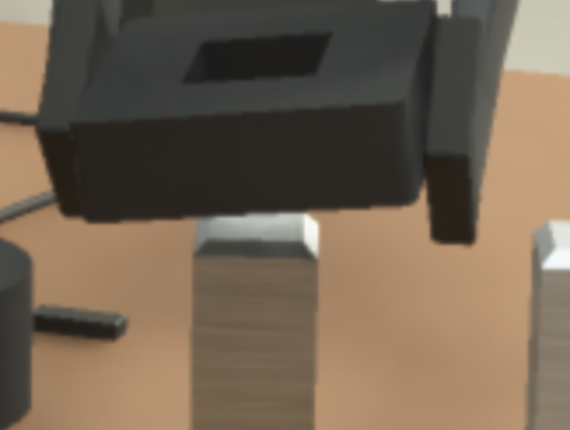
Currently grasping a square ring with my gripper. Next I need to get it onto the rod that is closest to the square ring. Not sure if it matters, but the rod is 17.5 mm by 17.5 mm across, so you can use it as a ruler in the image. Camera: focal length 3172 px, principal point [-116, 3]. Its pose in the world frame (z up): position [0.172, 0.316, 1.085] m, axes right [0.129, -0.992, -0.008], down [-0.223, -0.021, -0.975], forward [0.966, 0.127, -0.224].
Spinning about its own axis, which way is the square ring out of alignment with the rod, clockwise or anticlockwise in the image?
It's out clockwise.
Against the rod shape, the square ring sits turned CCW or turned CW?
CW
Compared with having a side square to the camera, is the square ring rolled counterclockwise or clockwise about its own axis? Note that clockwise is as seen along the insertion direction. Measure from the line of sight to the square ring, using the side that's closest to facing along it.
Clockwise
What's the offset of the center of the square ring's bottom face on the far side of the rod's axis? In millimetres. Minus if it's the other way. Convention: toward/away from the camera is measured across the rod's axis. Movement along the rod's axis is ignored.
-2.2
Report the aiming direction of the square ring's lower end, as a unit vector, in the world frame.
[0.07, -0.14, -0.99]
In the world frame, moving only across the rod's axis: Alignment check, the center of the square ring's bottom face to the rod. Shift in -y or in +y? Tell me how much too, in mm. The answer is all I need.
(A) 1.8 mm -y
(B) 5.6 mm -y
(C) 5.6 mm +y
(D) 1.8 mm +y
D
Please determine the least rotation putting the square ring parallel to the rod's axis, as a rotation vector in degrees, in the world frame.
[8, 4, 0]
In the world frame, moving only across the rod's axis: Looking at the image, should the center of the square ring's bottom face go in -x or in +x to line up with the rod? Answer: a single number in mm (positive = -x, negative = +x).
-2.2
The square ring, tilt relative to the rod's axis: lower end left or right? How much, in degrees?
8 degrees right
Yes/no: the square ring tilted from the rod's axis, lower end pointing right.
Yes
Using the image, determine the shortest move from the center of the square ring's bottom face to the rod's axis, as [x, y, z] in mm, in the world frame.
[2.2, 1.8, 0.0]
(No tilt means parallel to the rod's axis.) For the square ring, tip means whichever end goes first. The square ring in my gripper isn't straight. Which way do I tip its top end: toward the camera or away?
Away from the camera.
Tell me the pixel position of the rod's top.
[256, 226]
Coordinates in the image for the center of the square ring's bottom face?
[270, 156]
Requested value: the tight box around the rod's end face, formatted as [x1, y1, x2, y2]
[207, 211, 304, 241]
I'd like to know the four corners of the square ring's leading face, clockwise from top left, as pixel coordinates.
[140, 112], [448, 92], [417, 207], [80, 225]
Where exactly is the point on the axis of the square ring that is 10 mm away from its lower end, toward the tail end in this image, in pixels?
[261, 89]
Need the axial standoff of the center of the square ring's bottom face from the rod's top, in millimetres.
10.9
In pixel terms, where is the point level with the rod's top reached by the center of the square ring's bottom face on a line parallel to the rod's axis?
[269, 231]
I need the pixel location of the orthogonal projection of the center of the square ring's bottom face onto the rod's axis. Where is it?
[258, 152]
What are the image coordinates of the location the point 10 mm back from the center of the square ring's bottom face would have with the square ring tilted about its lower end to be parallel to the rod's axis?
[271, 87]
